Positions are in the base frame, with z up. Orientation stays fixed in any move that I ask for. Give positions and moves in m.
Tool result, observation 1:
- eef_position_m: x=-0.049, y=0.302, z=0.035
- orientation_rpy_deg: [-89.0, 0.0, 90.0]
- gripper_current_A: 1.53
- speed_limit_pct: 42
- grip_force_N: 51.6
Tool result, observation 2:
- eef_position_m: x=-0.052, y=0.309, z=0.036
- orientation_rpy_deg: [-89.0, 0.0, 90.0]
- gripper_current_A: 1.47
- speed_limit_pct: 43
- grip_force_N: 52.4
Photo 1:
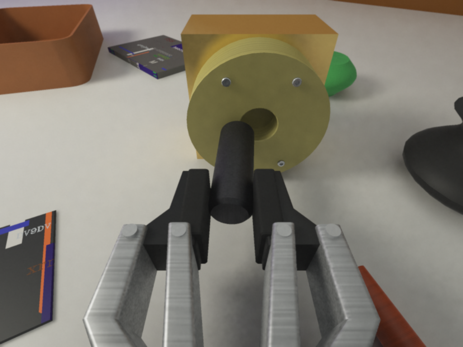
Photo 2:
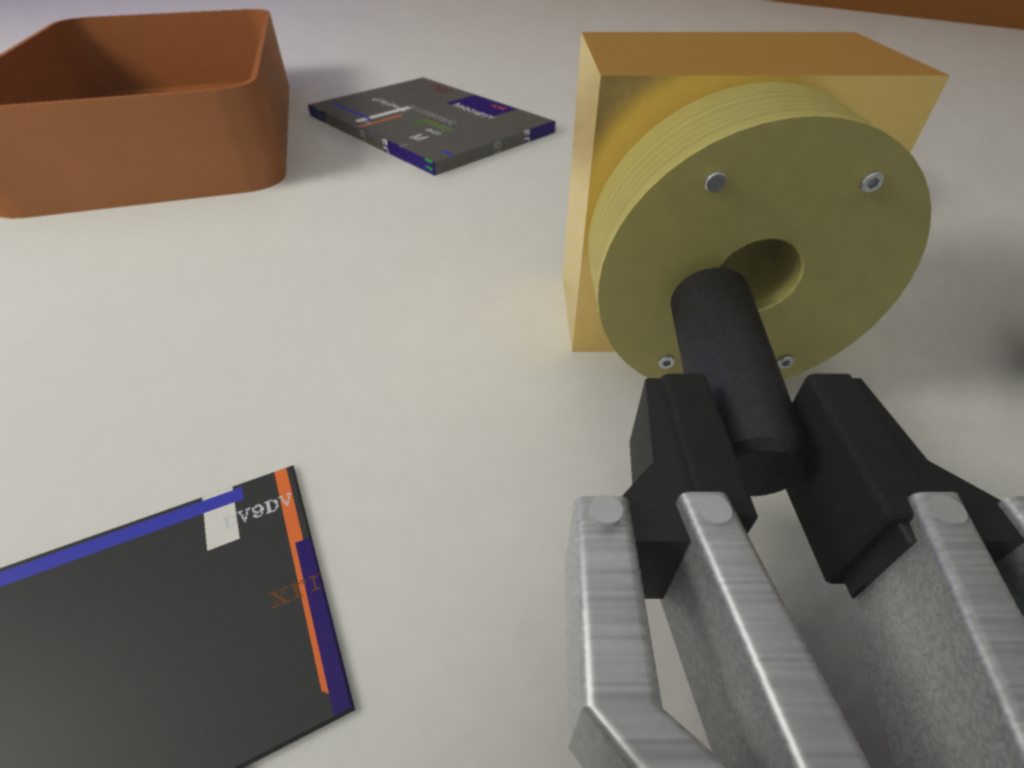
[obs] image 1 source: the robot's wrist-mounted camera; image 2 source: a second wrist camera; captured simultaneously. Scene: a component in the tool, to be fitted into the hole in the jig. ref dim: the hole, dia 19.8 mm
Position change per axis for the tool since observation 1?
x=-0.003, y=0.007, z=0.001
